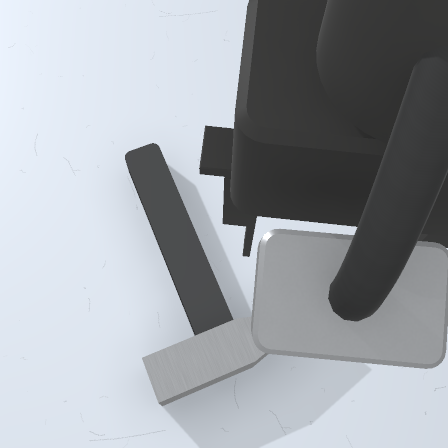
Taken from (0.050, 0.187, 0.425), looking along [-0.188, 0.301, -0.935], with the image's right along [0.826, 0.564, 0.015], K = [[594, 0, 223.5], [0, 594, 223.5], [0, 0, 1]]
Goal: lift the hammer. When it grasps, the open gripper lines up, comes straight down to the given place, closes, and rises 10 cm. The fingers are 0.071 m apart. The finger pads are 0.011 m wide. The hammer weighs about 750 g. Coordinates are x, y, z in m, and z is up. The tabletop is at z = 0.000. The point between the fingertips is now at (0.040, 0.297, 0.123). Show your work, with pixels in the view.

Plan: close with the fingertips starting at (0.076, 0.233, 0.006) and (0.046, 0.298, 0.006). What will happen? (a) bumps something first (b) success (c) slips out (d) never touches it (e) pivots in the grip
Open fingertips: (284, 411) and (298, 309)
Their height above the table: 0.006 m
Way in: clear.
The fingers overlap it by 0.025 m from their tips.
Width at the pads: 0.014 m
Once gripped, the pads press on it about 15° from head-on.
Weight: about 750 g
Center of mass: (215, 345), 0.059 m horizontally from the middle of where it's gripped
That's more twist than the pads can resist.
Answer: e
